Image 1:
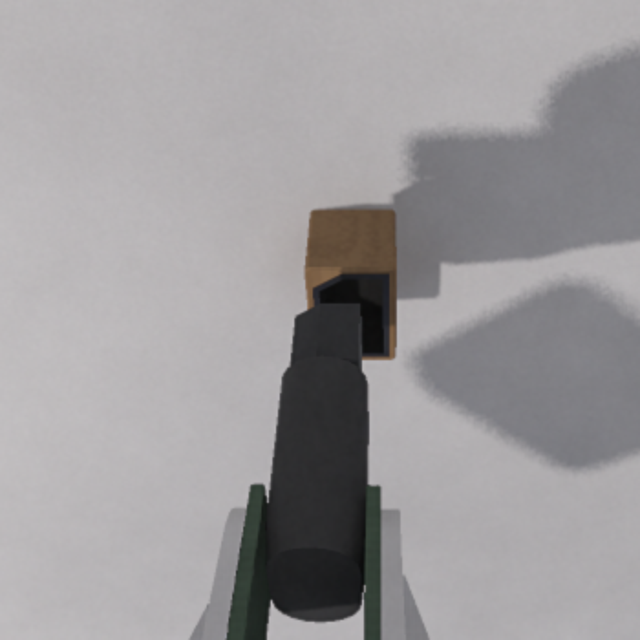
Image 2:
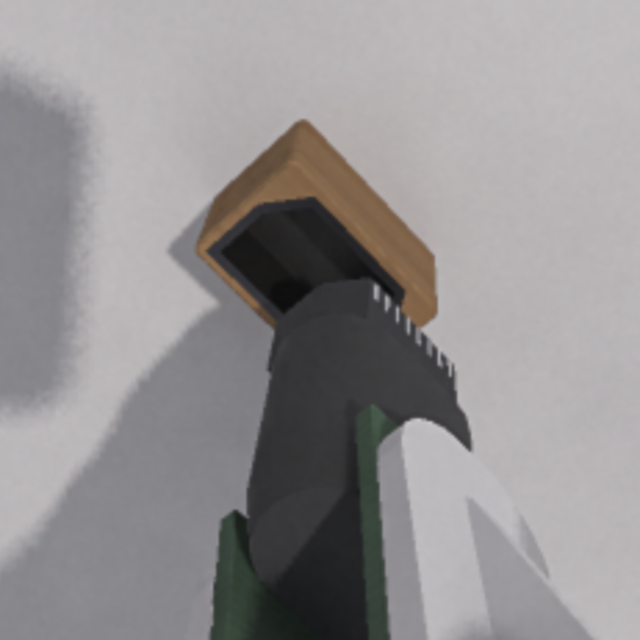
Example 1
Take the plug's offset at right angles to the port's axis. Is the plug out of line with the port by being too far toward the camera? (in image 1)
Yes
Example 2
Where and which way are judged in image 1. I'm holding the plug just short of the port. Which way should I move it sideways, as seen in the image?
Right.
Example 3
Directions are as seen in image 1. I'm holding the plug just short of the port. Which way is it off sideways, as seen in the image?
Left.
